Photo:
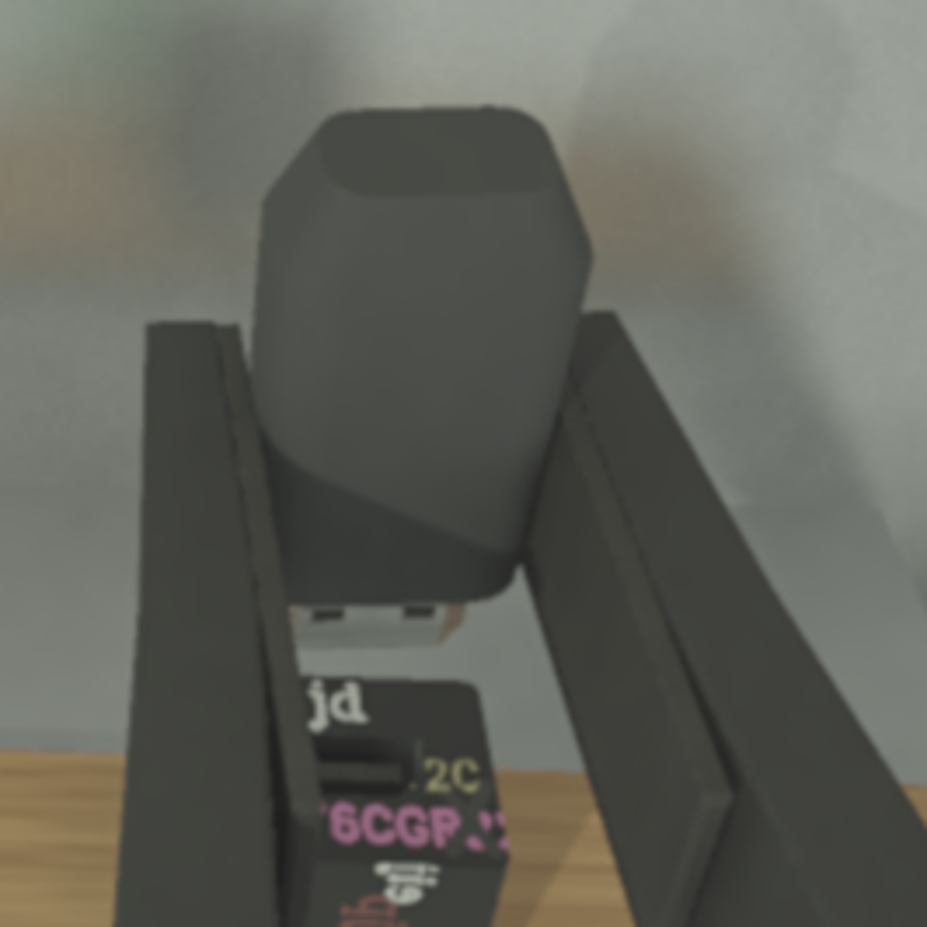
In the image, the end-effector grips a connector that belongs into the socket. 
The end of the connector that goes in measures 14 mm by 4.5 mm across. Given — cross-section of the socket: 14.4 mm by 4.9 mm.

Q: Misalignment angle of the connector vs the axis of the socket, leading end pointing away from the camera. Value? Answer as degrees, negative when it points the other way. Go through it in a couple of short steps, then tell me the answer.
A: If it were straight, the connector would be seen about 37° from end-on
It's seen about 35° from end-on
Its back end leans 37 - 35 = 2° toward the camera, so its leading end points away from the camera
Answer: 2
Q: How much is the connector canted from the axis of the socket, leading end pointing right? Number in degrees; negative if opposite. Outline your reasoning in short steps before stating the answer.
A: Leading end at [361, 622]
30 mm back along its center line: [408, 326]
If it were straight, that would be at [406, 313]
The difference has a component of 3.7 px right
At about 17.14 px/mm, that's 3.7 / 17.14 = 0.2 mm
Its back end leans asin(0.2 / 30) = 0° that way
Answer: 0
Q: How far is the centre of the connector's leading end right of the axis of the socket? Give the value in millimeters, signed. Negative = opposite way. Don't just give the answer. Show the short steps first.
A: Leading end at [361, 622], socket at [328, 764]
Gap along the axis ≈ 17.6 mm
Pushed straight in, it lands at [340, 765]
Its miss has a component of 12.6 px right
Scale that way ≈ 13.52 px/mm
Offset = 12.6 / 13.52 = 0.9 mm
Answer: 0.9
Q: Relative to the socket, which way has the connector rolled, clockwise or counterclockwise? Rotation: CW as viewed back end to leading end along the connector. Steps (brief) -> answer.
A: Across its leading end, its midline runs from [262, 624] to [461, 619]
Matched to the socket, that would run from [261, 618] to [462, 625]
So it's rolled about 4° counterclockwise
Answer: Counterclockwise
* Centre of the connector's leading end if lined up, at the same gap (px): [347, 621]
